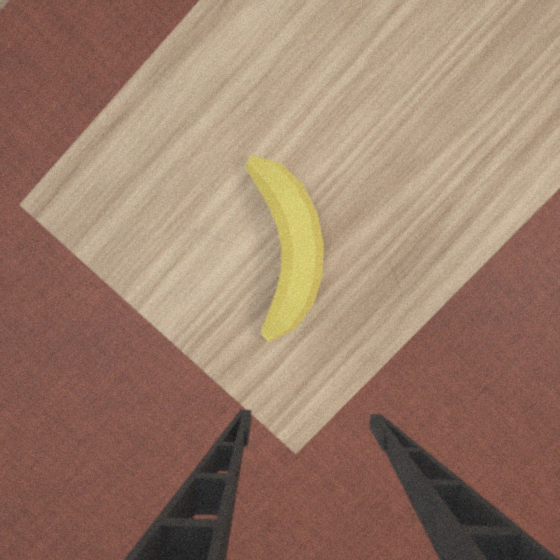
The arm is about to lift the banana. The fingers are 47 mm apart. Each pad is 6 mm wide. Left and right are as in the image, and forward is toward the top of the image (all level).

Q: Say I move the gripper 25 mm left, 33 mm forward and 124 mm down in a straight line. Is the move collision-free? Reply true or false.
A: false
